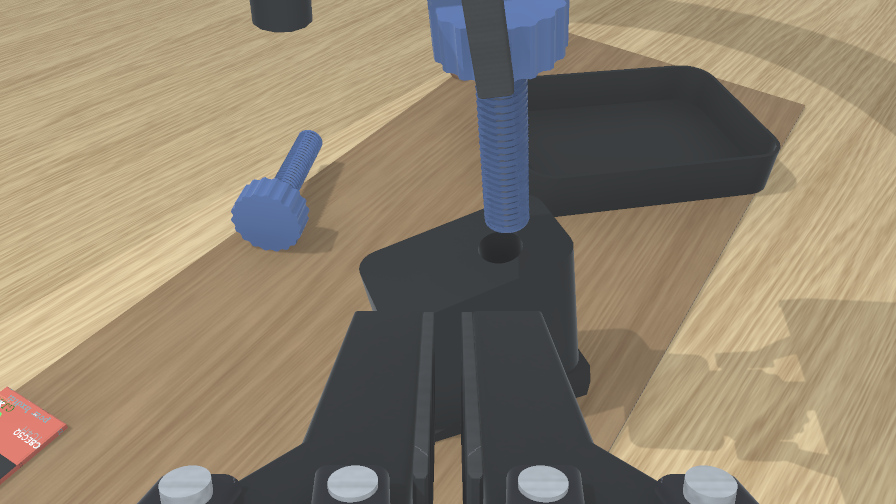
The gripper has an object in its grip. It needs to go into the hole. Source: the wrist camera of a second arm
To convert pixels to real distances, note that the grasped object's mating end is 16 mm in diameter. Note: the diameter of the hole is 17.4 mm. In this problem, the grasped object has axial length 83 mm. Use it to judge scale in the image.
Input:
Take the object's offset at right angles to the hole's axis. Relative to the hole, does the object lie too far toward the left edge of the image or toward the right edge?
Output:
It lies too far toward the right edge.
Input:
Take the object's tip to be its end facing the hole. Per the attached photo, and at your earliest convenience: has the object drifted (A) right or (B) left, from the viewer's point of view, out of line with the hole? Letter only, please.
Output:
A
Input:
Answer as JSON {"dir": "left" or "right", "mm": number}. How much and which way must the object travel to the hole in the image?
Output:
{"dir": "left", "mm": 3.8}
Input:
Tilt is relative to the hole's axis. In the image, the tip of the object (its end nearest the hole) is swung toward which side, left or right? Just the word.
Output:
left
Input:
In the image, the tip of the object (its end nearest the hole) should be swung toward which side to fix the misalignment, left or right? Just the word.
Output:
right
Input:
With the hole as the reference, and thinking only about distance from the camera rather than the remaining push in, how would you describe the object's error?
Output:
Closer to the camera than the target
